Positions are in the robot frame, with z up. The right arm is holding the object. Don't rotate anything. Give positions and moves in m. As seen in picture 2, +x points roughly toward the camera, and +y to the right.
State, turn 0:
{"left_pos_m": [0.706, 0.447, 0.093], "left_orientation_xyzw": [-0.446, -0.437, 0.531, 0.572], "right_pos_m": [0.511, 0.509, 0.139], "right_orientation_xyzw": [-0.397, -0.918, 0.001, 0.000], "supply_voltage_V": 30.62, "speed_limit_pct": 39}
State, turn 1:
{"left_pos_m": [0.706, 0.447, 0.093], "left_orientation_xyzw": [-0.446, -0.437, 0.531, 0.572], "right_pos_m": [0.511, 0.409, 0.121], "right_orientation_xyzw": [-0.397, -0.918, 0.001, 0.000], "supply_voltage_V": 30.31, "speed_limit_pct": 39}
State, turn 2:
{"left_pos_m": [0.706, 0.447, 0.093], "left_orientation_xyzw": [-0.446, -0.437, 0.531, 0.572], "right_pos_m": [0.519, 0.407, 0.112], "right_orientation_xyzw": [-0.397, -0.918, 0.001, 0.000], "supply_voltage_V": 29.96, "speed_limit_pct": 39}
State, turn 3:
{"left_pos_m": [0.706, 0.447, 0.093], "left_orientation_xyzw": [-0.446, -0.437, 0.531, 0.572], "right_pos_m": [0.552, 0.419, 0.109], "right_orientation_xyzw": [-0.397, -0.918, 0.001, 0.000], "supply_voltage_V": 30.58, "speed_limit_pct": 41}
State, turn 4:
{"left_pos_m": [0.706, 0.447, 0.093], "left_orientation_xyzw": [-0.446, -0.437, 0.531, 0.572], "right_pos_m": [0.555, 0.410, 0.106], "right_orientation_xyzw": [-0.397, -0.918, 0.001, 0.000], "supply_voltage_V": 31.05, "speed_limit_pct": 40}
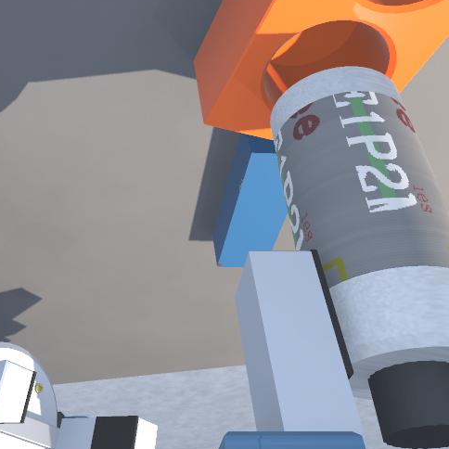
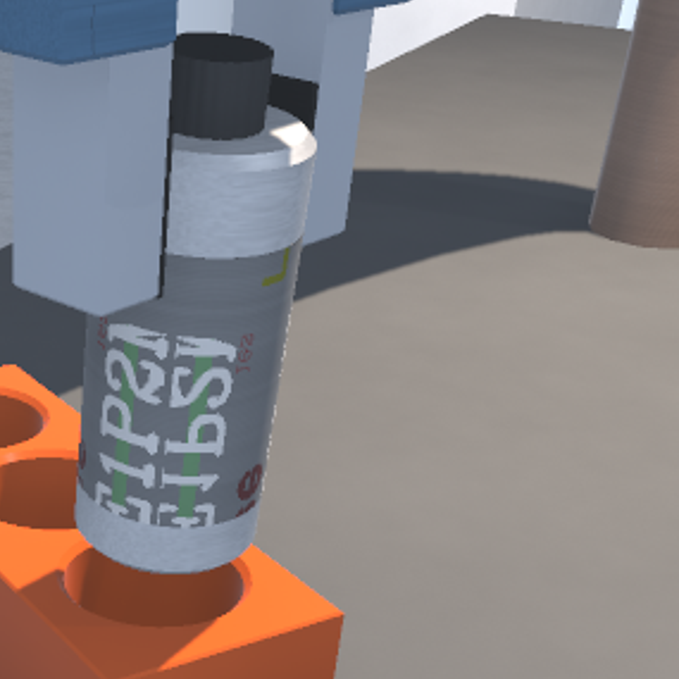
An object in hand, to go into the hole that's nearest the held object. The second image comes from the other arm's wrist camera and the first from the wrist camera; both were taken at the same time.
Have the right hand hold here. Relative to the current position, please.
[0.000, 0.000, 0.000]

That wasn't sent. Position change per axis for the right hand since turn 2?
[0.036, 0.003, -0.006]
